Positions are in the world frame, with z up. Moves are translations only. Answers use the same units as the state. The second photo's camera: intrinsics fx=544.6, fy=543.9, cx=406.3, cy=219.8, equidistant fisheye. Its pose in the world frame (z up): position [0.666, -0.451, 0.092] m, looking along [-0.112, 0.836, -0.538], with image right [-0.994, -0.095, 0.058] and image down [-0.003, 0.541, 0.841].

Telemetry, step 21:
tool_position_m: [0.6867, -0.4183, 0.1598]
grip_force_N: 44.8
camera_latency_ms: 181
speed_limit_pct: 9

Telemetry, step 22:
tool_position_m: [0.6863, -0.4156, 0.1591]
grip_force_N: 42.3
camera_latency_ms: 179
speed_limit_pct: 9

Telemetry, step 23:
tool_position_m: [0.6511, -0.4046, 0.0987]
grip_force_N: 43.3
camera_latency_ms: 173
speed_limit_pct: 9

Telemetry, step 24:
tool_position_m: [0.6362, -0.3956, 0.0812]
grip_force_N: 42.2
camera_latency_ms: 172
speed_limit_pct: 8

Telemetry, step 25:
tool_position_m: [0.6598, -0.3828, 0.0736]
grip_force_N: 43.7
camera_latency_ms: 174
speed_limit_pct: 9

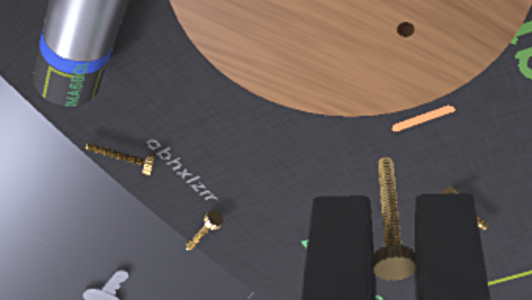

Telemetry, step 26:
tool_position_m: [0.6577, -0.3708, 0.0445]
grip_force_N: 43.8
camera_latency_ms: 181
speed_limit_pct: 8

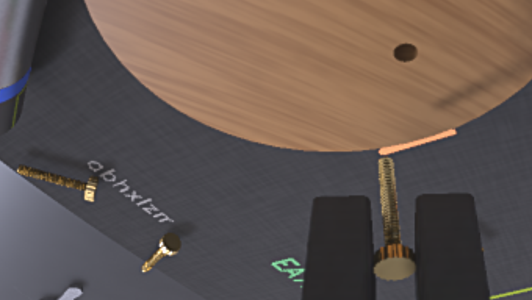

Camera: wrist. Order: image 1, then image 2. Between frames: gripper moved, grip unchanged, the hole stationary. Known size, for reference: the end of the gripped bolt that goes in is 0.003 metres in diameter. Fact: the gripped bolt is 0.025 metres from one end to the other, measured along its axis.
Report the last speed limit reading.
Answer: 8%
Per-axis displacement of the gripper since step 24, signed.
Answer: [0.0215, 0.0248, -0.0367]
